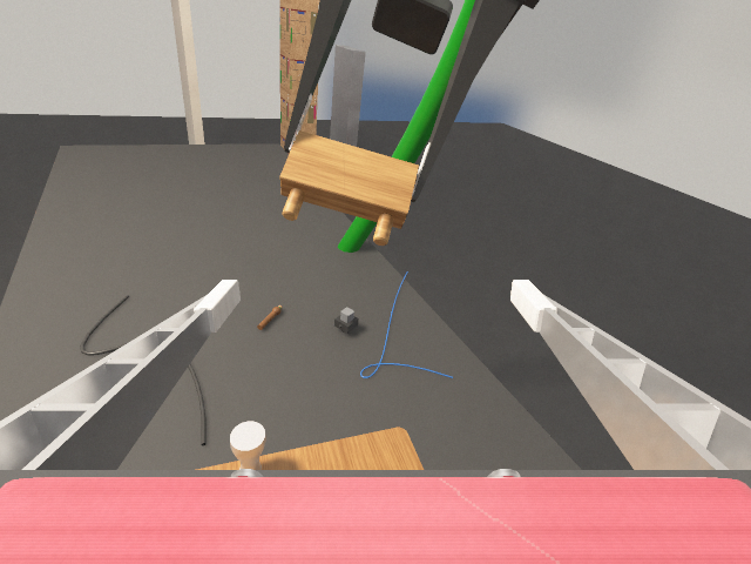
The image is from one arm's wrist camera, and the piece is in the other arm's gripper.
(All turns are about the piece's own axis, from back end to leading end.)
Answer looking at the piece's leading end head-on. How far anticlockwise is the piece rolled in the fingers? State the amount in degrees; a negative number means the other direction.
6
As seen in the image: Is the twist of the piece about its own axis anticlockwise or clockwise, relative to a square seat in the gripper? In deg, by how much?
Anticlockwise, 6 degrees
